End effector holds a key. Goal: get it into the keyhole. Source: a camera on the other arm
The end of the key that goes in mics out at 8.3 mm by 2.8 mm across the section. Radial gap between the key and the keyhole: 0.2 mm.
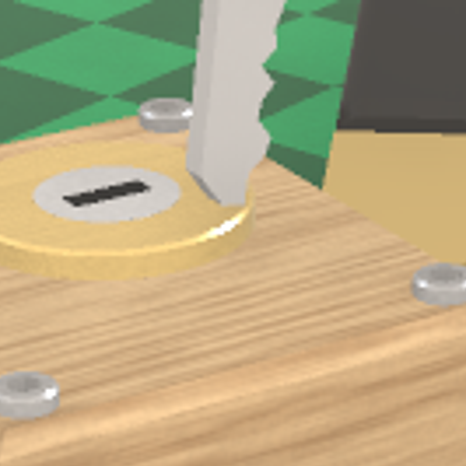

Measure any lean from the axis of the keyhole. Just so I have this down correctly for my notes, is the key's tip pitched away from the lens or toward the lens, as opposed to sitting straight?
Toward

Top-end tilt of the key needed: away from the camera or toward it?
The top end needs tilting 4° toward the camera.

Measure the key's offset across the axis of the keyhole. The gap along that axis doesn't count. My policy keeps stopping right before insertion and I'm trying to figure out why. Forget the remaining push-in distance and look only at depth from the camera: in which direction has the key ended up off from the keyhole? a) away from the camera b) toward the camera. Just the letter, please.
b

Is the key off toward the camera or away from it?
toward

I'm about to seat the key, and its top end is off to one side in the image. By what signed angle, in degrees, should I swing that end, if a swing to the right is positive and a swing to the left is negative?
-8°

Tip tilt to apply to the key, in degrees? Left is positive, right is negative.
-8°
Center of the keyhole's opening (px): [107, 193]
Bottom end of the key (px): [225, 200]
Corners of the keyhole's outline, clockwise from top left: [60, 197], [138, 180], [153, 190], [75, 208]
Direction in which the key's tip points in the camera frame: [-0.14, 0.86, 0.49]
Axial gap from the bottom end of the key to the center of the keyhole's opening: 0.4 mm
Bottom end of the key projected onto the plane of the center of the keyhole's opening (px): [225, 204]
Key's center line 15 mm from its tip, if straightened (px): [221, 47]
